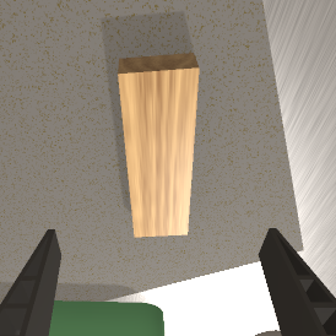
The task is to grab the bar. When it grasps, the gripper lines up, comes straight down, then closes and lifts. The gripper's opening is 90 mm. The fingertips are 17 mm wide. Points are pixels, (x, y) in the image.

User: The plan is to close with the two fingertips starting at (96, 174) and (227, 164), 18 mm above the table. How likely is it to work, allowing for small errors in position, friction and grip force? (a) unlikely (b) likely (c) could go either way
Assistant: b
